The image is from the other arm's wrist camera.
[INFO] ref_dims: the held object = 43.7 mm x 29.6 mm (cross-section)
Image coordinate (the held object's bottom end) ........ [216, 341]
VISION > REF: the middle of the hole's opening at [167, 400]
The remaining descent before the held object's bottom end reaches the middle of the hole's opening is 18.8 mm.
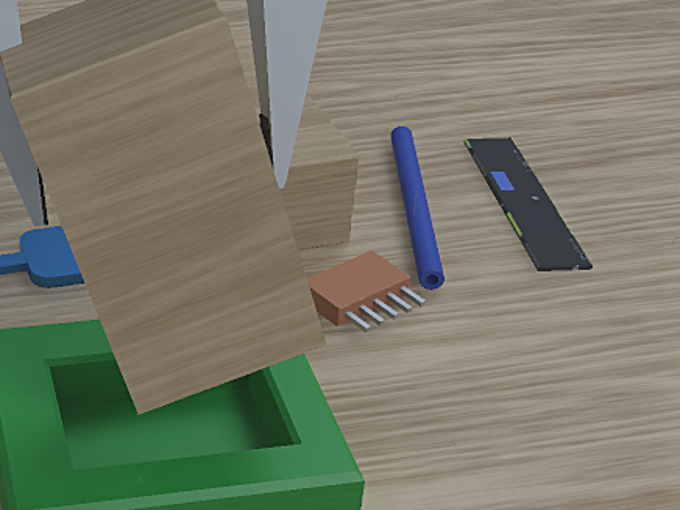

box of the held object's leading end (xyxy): [117, 274, 324, 413]
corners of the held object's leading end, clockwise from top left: [117, 337], [287, 274], [324, 345], [140, 413]
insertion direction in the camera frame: [-0.01, 0.86, 0.51]
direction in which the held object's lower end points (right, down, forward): [0.31, 0.81, 0.50]
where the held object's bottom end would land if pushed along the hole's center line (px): [212, 405]
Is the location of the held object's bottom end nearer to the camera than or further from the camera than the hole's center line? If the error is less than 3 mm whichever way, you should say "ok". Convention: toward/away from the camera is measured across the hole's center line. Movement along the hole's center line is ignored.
ok
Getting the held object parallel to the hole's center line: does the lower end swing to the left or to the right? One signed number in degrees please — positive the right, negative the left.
-18.2
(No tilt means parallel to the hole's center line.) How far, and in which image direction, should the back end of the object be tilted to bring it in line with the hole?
18.2° to the right
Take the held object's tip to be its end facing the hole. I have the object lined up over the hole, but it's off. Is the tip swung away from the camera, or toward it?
Away from the camera.
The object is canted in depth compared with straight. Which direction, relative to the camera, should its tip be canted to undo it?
Toward the camera
